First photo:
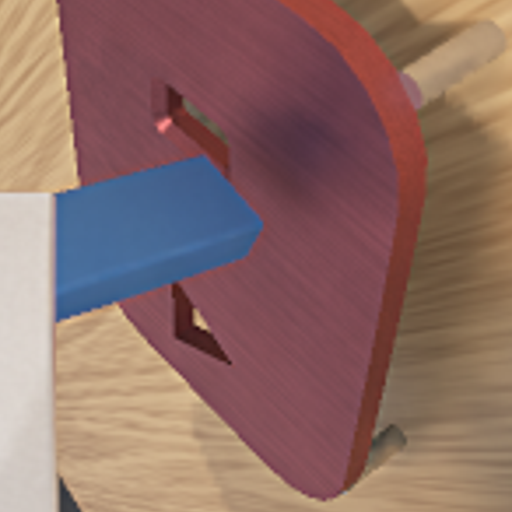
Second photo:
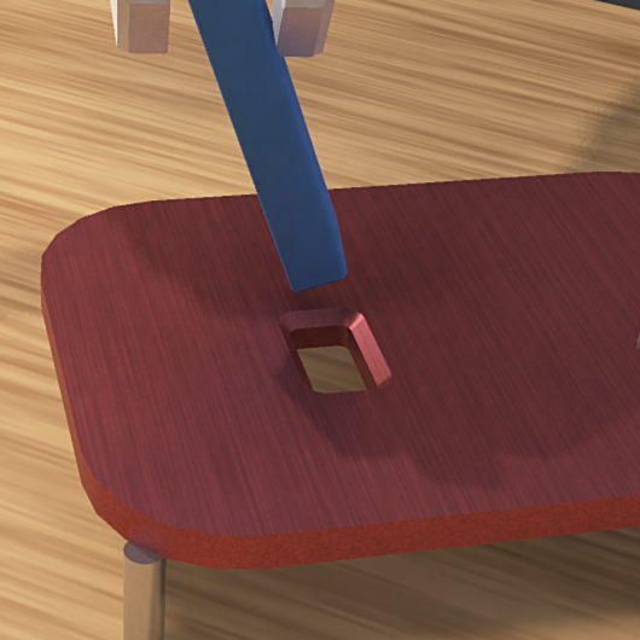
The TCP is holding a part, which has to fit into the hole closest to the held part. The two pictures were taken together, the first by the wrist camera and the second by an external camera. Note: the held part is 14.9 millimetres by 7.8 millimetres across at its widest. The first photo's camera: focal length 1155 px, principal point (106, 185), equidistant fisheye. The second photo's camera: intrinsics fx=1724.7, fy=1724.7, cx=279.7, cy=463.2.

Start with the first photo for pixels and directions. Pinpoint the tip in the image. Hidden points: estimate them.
(227, 204)

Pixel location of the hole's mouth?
(189, 130)

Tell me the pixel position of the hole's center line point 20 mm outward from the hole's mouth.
(81, 192)

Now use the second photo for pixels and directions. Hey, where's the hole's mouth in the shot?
(334, 348)

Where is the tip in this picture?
(316, 258)

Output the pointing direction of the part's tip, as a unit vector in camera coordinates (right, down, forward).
[0.28, 0.70, 0.65]

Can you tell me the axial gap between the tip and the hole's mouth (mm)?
4.8 mm

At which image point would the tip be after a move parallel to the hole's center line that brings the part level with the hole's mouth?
(313, 288)

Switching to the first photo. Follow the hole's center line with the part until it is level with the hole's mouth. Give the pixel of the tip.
(252, 189)

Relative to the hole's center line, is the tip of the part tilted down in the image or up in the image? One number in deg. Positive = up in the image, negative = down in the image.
-12

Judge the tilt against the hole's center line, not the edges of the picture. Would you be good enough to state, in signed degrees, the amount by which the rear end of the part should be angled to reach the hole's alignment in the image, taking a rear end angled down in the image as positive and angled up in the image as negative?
+12°

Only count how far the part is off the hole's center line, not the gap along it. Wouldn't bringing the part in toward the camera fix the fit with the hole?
No

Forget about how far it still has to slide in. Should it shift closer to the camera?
No

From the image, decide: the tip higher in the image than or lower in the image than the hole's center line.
lower

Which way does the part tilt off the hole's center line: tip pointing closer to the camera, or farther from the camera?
farther

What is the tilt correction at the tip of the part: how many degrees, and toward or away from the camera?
17° toward the camera

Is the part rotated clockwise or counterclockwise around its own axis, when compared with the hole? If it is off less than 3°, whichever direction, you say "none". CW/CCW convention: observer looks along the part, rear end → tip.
clockwise

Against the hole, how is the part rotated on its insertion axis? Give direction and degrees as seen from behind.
Clockwise 9°
